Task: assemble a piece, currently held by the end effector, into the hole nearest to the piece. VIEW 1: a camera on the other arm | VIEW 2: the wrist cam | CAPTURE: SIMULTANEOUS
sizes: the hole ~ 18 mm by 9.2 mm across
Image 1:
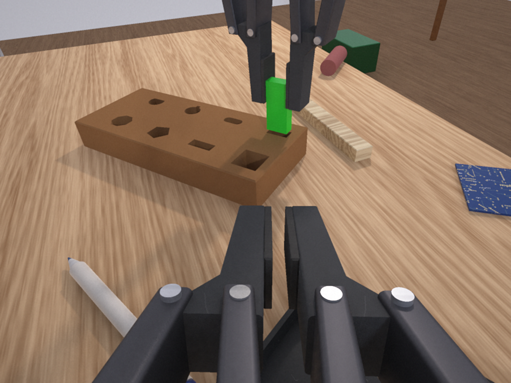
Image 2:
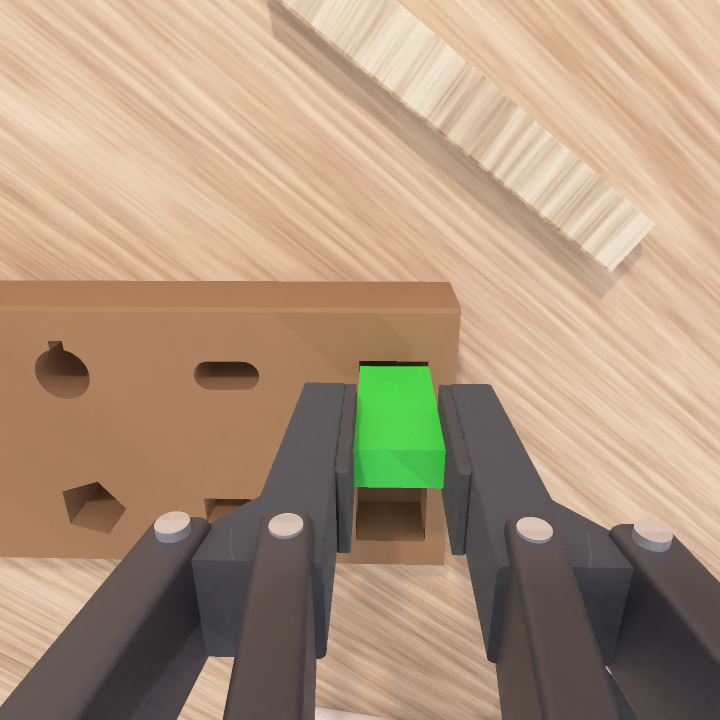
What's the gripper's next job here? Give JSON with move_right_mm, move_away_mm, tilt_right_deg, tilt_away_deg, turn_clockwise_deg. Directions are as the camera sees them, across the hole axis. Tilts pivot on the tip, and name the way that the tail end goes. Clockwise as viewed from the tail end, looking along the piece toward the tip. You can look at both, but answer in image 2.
{"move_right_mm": -0.1, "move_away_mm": 0.1, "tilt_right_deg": 0, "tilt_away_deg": 0, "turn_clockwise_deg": 0}
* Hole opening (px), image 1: [278, 132]
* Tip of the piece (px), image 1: [279, 129]
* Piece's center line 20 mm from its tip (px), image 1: [279, 105]
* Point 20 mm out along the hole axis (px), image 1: [279, 109]
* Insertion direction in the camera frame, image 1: [0.04, 0.77, 0.63]
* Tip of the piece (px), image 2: [394, 381]
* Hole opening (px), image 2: [393, 377]
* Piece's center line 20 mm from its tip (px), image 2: [396, 419]
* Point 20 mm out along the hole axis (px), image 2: [395, 414]
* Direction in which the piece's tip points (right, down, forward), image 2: [0.03, -0.39, 0.92]
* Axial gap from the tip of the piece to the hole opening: 3 mm
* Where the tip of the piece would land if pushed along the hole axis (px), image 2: [393, 377]
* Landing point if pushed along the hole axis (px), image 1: [279, 132]
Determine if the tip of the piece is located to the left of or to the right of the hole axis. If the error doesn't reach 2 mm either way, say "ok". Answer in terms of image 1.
ok
